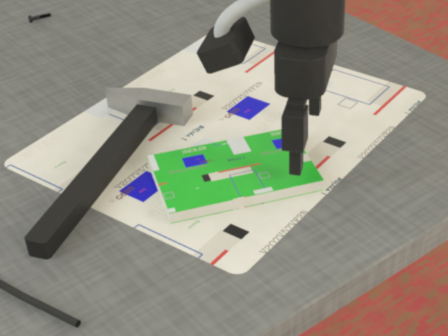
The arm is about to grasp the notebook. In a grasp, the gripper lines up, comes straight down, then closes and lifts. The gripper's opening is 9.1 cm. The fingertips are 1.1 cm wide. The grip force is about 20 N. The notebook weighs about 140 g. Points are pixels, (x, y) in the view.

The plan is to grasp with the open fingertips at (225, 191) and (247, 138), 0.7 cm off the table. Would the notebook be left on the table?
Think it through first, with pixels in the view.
Way in: a finger hits the notebook at (227, 189).
Answer: Yes.
